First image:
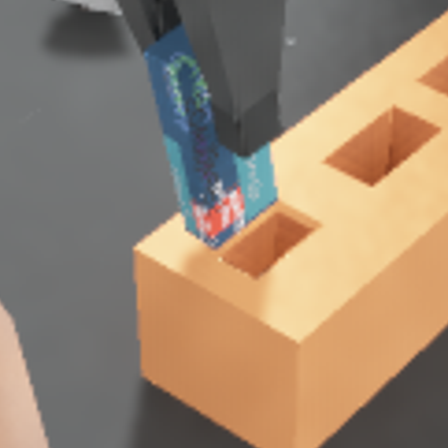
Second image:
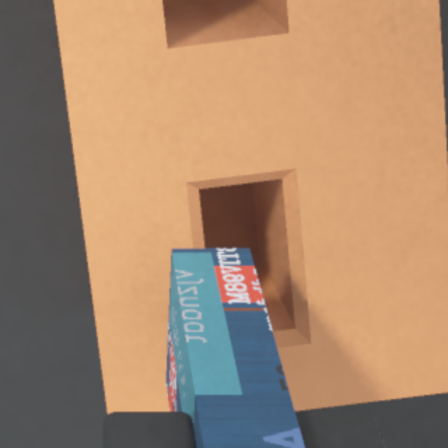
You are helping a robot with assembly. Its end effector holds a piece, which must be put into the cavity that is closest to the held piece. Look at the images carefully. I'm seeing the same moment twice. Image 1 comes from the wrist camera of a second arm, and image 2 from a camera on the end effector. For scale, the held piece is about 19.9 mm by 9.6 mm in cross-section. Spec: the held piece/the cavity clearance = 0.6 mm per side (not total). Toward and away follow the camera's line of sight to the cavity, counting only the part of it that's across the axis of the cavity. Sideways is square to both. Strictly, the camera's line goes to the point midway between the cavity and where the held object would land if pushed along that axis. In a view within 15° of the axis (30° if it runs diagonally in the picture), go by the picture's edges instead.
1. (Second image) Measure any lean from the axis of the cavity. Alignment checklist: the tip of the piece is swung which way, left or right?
right
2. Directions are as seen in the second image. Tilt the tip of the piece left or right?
Left
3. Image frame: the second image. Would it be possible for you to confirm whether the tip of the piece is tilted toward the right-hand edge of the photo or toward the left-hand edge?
It is tilted toward the right-hand edge.
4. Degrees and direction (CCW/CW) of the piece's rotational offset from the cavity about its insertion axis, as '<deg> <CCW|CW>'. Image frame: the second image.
7 CW
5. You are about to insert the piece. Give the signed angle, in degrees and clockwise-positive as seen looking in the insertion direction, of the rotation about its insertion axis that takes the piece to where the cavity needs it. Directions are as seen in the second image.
-7°
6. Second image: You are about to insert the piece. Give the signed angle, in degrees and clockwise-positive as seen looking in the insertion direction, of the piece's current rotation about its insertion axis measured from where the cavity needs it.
+7°
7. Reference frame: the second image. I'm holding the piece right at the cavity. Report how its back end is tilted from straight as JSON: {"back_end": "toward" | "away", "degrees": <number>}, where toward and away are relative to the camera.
{"back_end": "away", "degrees": 9}
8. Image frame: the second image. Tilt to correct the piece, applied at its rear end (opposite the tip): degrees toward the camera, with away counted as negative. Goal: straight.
9°
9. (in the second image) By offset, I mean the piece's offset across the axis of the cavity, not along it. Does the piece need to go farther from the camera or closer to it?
Closer to the camera, by 2 mm.
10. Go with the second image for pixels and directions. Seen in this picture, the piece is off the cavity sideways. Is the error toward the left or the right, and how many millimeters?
Toward the left, 8 mm
